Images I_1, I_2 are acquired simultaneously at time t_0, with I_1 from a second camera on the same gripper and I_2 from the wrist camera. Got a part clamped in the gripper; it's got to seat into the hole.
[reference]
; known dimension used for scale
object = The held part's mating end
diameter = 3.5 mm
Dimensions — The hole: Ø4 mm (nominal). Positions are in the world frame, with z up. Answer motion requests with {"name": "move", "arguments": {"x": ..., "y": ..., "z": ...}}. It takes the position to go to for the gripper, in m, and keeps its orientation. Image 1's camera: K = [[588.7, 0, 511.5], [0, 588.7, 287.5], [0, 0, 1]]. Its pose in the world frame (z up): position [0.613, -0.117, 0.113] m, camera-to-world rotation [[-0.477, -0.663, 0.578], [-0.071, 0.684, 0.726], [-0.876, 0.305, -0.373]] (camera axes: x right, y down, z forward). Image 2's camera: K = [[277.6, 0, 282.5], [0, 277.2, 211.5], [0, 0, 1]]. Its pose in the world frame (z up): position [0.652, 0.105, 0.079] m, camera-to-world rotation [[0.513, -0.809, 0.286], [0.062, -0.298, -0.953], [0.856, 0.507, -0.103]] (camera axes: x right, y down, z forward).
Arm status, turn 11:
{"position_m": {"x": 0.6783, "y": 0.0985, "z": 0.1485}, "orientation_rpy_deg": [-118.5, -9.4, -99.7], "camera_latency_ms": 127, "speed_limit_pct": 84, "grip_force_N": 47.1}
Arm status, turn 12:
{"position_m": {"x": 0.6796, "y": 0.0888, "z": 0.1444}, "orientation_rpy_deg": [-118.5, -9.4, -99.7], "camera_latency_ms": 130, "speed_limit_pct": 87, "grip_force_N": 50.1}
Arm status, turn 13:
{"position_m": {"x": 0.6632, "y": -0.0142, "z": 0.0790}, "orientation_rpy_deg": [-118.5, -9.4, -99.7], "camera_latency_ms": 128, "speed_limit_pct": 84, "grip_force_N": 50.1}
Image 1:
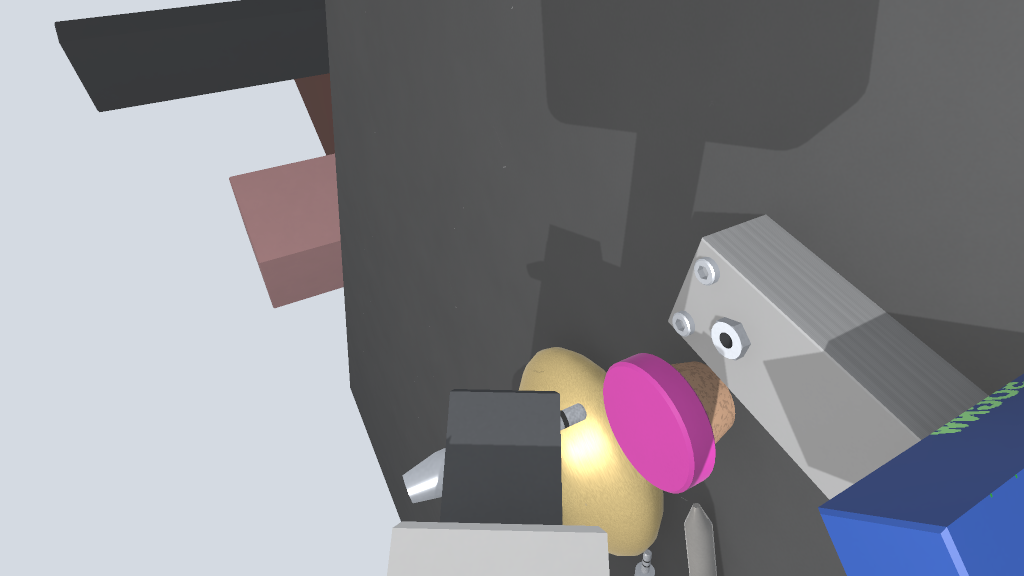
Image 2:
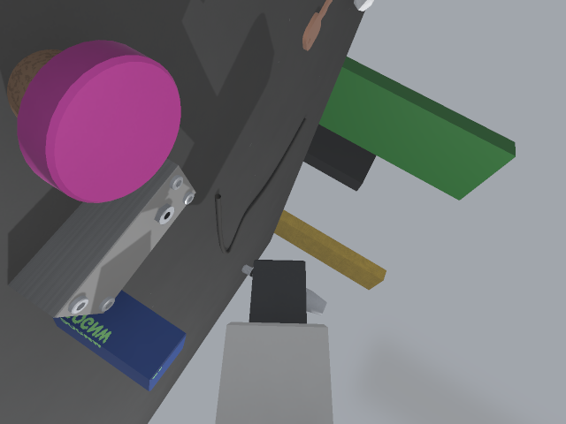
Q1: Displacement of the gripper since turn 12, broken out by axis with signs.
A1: {"x": -0.0164, "y": -0.1030, "z": -0.0654}
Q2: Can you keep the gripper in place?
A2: {"name": "move", "arguments": {"x": 0.6632, "y": -0.0142, "z": 0.0790}}
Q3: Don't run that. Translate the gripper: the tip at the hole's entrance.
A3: {"name": "move", "arguments": {"x": 0.6648, "y": -0.0128, "z": 0.0384}}
